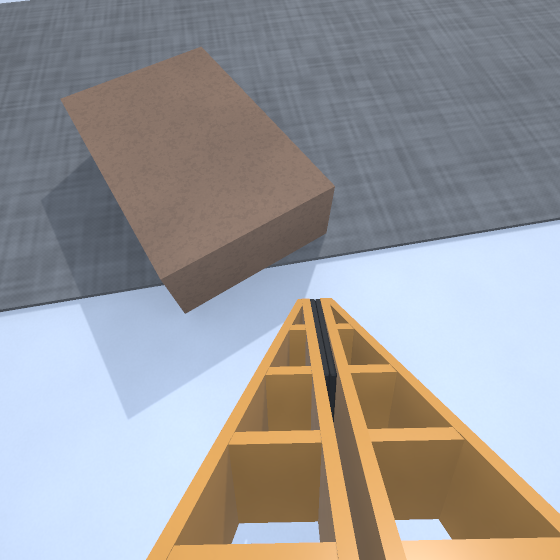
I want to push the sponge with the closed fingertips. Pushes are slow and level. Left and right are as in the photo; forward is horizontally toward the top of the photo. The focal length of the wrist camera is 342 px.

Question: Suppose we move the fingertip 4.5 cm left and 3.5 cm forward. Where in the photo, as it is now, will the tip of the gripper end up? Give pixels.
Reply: (186, 231)

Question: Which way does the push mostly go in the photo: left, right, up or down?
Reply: left

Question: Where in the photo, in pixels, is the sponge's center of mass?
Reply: (194, 166)

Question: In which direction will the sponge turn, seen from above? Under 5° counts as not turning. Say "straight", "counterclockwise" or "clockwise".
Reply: clockwise

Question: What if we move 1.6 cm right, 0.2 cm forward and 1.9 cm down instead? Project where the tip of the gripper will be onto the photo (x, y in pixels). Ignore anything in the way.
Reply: (353, 336)

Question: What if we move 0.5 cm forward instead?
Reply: (313, 306)

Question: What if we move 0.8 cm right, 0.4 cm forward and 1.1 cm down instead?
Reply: (334, 323)

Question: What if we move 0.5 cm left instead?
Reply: (299, 322)

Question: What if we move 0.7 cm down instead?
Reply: (312, 330)

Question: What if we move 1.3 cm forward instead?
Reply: (312, 284)
